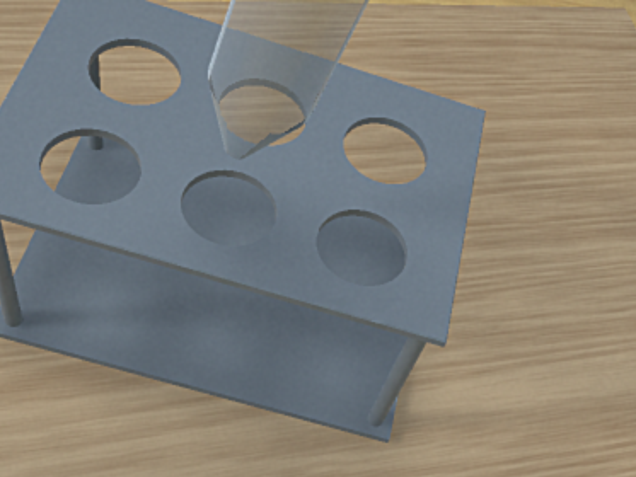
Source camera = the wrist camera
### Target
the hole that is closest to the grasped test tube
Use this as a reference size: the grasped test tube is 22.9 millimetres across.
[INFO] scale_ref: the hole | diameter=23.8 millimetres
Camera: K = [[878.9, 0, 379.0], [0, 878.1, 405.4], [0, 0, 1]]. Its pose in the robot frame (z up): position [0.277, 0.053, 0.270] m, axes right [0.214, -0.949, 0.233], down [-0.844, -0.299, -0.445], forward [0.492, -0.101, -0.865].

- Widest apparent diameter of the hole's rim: 97 px
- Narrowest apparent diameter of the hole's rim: 74 px
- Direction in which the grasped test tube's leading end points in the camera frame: [-0.40, 0.37, 0.84]
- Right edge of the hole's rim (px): [276, 215]
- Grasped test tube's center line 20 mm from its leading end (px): [261, 89]
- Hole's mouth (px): [229, 207]
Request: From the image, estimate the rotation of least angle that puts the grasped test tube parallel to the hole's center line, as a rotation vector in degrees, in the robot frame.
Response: [-10, 1, 0]
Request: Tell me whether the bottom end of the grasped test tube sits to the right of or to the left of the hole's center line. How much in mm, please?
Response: 0.1 mm left
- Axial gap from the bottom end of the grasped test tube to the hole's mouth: 20.7 mm
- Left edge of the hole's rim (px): [181, 198]
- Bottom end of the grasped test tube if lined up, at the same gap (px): [237, 149]
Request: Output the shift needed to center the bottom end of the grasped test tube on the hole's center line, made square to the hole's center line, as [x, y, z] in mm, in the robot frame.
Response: [0.0, -0.1, 0.0]
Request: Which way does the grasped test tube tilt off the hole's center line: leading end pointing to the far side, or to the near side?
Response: Far side
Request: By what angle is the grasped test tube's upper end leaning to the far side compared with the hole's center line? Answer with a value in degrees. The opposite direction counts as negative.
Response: -3
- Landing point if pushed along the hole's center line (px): [228, 206]
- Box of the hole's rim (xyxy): [180, 169, 276, 246]
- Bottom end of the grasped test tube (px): [236, 148]
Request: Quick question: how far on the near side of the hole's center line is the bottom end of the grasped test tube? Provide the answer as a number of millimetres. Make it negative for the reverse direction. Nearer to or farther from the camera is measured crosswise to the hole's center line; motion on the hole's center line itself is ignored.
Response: -0.1
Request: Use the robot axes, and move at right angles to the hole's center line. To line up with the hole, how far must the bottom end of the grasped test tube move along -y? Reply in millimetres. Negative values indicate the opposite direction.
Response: 0.1
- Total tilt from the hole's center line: 10°
